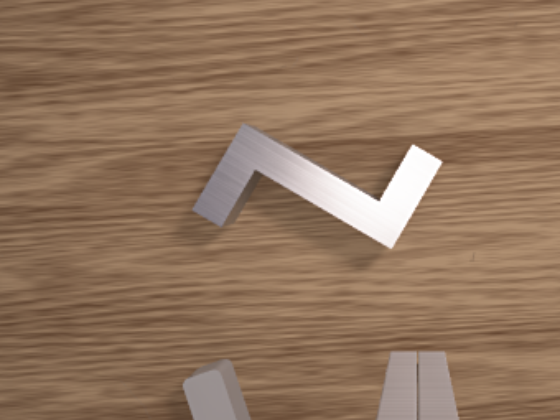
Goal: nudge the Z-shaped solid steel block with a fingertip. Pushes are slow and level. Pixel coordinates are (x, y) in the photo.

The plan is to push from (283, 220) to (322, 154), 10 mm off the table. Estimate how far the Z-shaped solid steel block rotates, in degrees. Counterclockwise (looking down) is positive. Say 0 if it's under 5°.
-17
